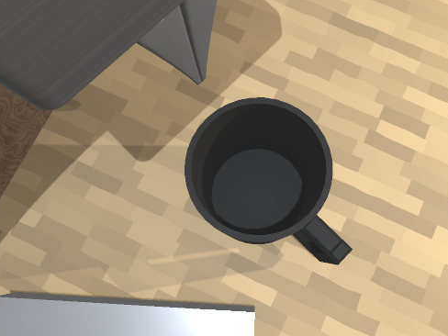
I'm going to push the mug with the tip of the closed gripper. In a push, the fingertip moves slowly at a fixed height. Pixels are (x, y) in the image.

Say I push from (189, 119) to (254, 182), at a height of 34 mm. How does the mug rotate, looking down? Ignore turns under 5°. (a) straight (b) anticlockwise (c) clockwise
a
